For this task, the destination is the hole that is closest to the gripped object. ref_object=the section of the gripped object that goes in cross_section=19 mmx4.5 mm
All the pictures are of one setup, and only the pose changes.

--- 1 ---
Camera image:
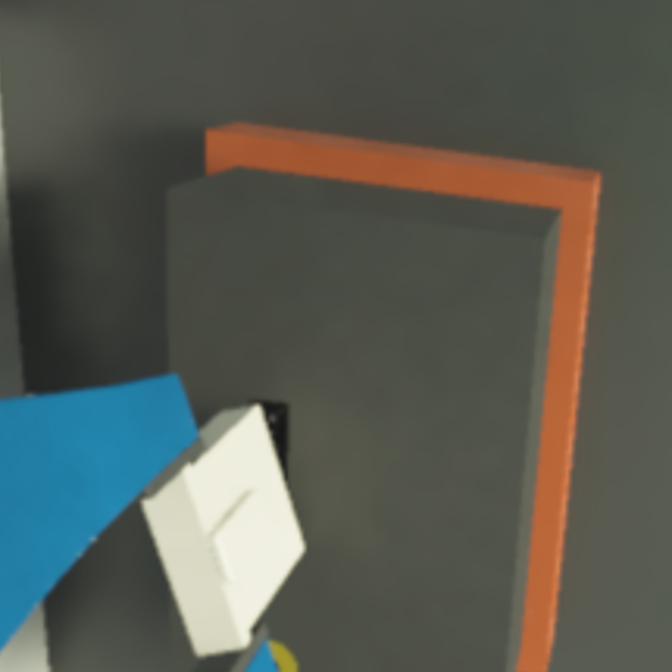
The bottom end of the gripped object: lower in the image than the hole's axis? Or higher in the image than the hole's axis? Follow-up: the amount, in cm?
0.00 cm
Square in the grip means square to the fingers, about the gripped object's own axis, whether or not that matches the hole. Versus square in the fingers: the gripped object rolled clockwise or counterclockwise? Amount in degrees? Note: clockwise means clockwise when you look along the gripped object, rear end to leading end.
0°
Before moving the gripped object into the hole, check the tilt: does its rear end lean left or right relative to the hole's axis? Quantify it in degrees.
0°
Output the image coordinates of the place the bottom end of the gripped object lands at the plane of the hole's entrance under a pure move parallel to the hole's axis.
[268, 475]

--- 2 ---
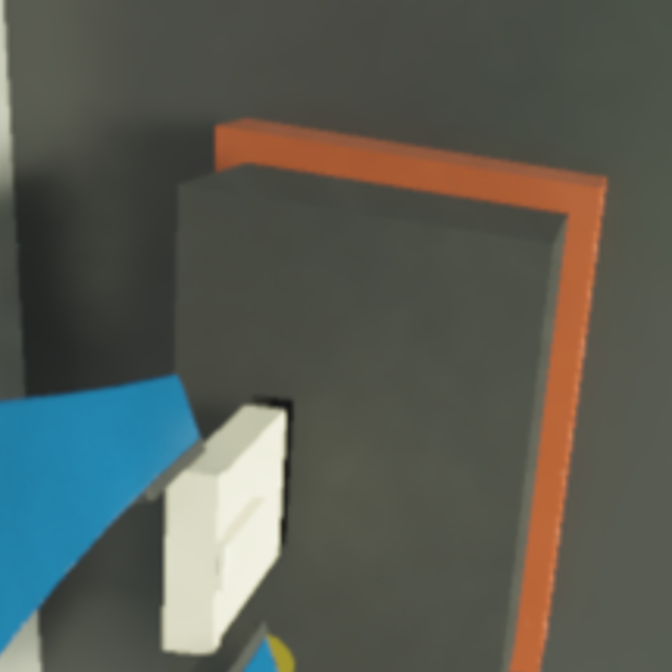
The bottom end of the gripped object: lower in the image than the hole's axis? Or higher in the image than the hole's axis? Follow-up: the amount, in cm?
lower, 0.02 cm
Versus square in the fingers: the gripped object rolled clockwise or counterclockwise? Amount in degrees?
clockwise, 19°
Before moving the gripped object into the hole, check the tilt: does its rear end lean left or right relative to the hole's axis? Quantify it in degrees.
0°
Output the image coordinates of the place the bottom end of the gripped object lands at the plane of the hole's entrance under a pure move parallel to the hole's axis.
[269, 472]

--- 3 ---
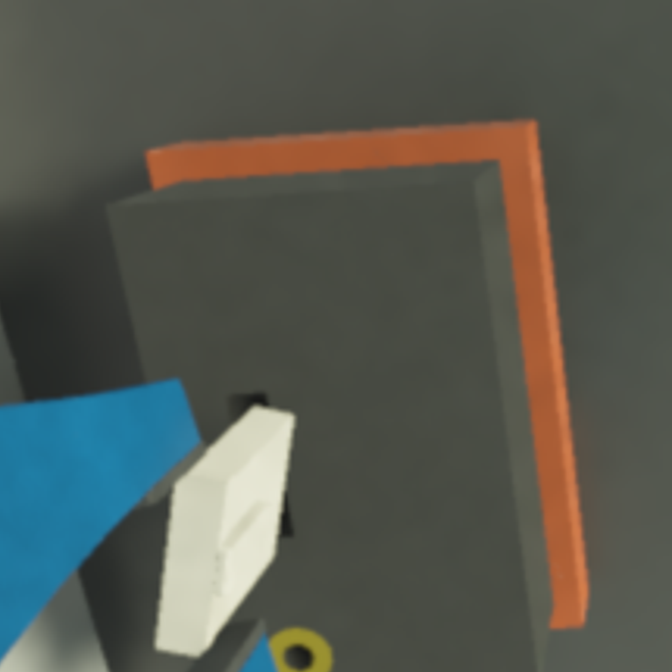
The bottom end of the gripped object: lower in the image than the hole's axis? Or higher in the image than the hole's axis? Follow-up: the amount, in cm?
0.00 cm
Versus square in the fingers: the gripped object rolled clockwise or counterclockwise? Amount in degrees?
clockwise, 24°
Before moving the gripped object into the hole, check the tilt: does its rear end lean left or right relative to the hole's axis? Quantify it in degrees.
0°
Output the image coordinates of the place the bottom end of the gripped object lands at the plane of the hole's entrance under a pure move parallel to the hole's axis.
[278, 466]

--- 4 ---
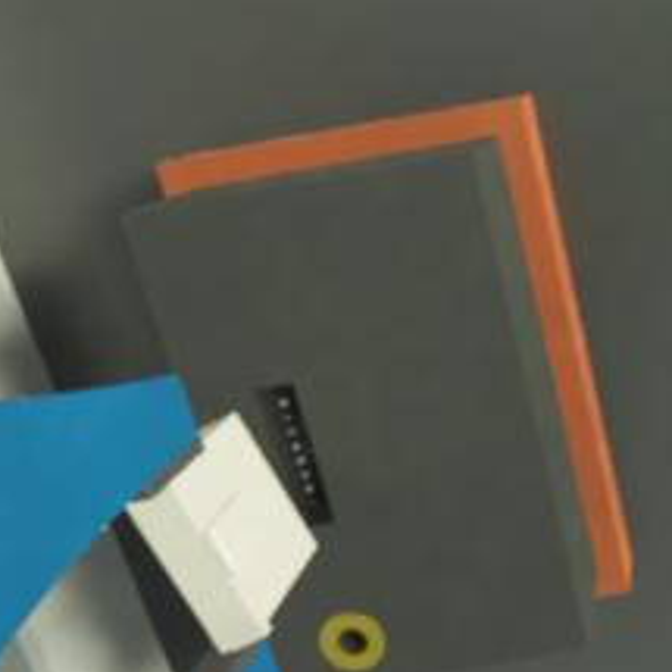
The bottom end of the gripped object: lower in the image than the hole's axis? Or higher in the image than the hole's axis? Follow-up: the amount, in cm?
lower, 0.07 cm
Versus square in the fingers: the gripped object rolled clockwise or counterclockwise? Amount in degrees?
counterclockwise, 14°
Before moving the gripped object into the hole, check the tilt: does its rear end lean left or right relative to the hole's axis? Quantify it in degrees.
right, 2°
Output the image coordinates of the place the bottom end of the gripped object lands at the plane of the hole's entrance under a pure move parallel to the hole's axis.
[282, 462]
